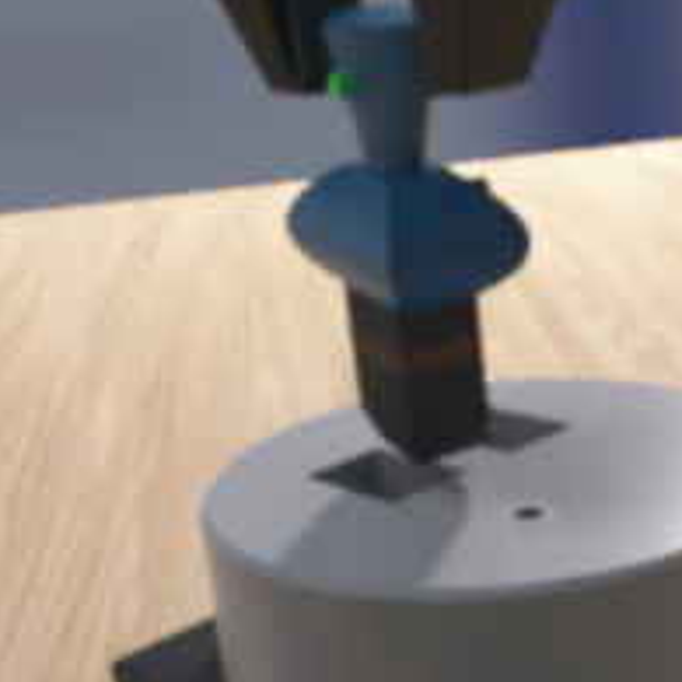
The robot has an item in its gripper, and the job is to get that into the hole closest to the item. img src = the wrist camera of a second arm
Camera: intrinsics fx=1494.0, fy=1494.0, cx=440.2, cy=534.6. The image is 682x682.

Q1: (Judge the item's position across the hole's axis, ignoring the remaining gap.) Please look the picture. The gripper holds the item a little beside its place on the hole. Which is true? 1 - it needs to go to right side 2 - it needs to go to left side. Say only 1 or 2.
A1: 2
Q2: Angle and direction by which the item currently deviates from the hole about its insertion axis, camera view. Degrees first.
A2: 17° clockwise
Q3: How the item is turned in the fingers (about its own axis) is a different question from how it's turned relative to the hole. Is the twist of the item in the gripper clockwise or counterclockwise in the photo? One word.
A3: clockwise
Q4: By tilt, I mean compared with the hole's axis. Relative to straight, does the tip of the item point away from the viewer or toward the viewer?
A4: away
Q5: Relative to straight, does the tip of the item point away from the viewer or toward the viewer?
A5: away
